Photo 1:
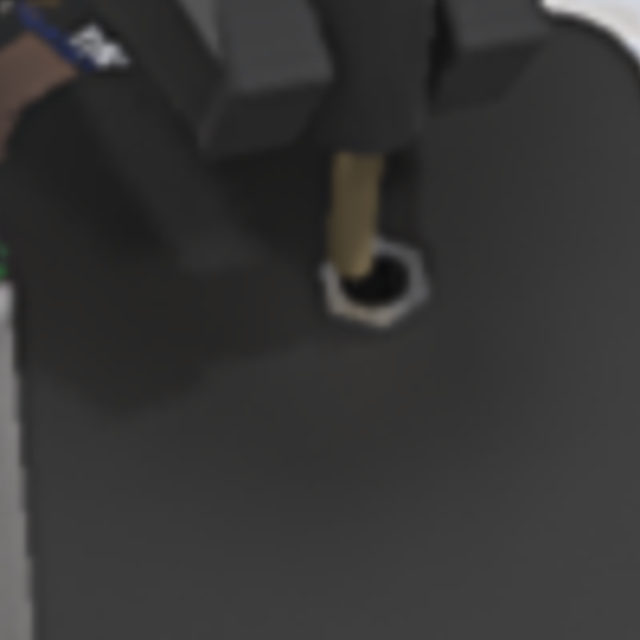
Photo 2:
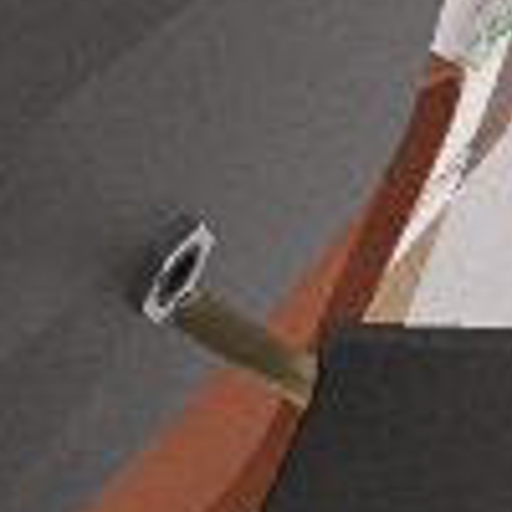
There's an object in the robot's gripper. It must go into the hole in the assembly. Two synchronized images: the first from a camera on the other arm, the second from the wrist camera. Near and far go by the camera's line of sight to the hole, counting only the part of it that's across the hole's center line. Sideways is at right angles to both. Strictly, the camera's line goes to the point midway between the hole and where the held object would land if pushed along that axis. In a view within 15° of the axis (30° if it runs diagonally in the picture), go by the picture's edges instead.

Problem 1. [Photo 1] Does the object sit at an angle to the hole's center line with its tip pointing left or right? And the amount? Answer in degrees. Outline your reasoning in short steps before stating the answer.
Tip at (349, 266)
20 mm back along its center line: (362, 97)
If it were straight, that would be at (339, 120)
The difference has a component of 24.6 px right
At about 11.74 px/mm, that's 24.6 / 11.74 = 2.1 mm
Its tail end leans asin(2.1 / 20) = 6° that way, so its tip points left
So: 6° left

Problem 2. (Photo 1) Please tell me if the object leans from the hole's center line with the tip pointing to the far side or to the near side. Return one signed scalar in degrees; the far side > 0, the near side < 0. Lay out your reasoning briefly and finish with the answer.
Tip at (349, 266)
20 mm back along its center line: (362, 97)
If it were straight, that would be at (339, 120)
The difference has a component of 24.0 px to the far side
At about 8.69 px/mm, that's 24.0 / 8.69 = 2.8 mm
Its tail end leans asin(2.8 / 20) = 8° that way, so its tip points to the near side
So: -8
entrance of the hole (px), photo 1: (375, 280)
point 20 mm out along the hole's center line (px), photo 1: (366, 136)
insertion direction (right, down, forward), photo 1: [-0.02, 0.68, 0.73]
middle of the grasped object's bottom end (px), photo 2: (183, 304)
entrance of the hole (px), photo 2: (179, 274)
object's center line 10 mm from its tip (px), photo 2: (281, 366)
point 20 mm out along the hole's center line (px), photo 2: (394, 394)
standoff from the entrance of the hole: 1.4 mm
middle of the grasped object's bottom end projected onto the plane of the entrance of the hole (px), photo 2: (169, 296)
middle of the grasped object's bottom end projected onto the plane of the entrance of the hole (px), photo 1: (350, 275)
